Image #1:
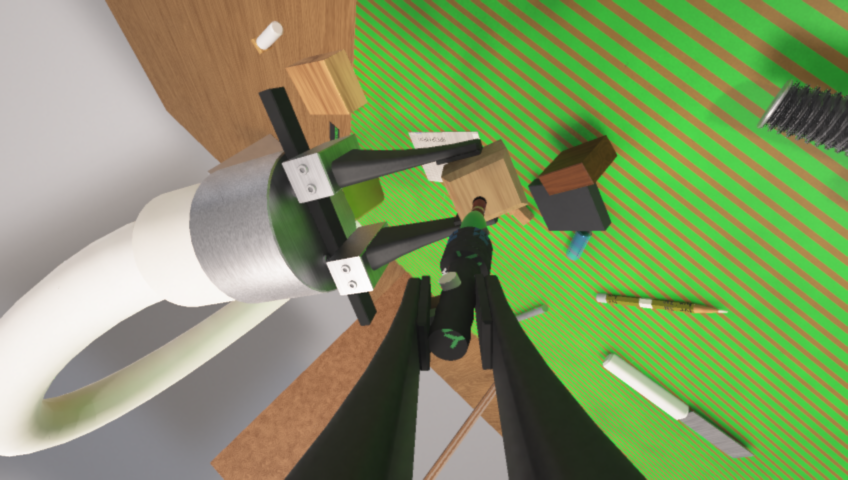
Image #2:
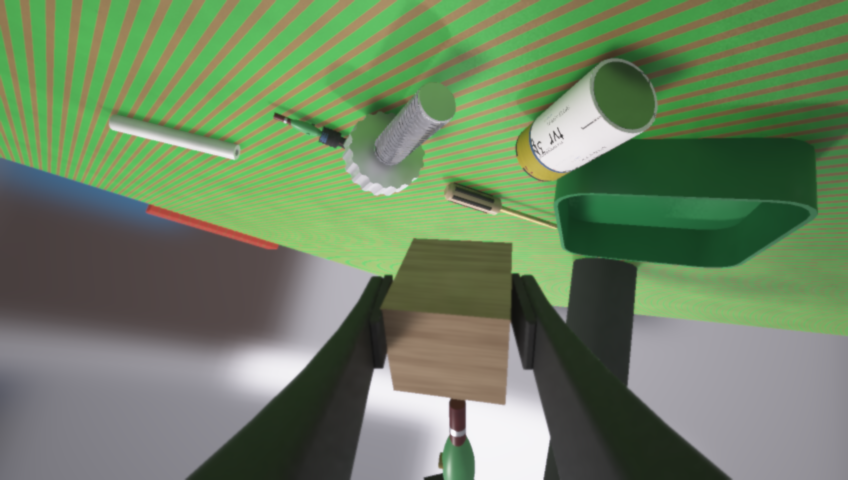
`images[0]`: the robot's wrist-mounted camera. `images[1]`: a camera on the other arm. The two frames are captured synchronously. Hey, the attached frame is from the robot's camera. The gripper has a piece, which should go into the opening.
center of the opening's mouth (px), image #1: [479, 203]
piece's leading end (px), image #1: [479, 205]
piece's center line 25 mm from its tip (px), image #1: [472, 236]
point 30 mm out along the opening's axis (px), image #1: [483, 233]
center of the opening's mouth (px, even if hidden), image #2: [442, 368]
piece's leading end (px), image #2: [457, 402]
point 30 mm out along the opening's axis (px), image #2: [447, 448]
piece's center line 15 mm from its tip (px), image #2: [458, 447]
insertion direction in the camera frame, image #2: [-0.06, -0.87, -0.49]
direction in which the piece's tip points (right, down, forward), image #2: [-0.05, -0.92, -0.38]
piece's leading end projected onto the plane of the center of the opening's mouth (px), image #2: [455, 367]
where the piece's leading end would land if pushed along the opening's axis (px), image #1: [478, 195]
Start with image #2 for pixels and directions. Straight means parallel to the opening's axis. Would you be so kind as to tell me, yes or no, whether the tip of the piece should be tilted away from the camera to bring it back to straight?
No
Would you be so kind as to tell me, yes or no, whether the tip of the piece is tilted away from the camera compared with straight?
Yes
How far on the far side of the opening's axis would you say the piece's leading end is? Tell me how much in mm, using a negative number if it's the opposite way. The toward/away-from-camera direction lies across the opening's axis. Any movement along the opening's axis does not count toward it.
0
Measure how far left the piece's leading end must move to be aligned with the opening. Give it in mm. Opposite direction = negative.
3
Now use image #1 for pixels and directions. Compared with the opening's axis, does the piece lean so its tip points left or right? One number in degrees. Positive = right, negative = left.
7
